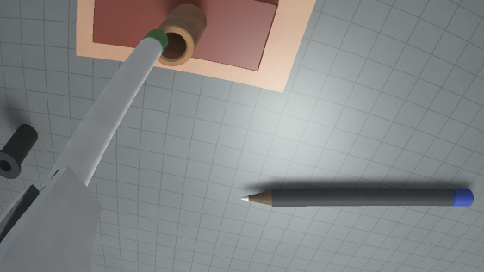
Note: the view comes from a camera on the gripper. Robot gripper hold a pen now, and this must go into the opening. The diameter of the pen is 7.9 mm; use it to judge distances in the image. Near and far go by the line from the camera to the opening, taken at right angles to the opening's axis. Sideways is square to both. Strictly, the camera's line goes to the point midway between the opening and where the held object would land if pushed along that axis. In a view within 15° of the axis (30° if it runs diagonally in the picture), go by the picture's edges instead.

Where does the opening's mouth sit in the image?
(171, 46)
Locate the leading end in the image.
(157, 38)
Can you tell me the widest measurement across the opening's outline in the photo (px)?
29 px
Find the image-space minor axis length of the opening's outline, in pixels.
27 px
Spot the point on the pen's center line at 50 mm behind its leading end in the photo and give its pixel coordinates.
(101, 120)
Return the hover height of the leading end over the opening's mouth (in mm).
2.9 mm
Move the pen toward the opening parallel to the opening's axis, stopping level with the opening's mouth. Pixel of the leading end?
(159, 35)
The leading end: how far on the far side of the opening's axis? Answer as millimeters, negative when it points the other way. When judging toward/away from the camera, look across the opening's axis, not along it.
-1.1
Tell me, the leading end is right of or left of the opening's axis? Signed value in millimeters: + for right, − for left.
-5.5
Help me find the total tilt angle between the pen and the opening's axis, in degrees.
0 degrees
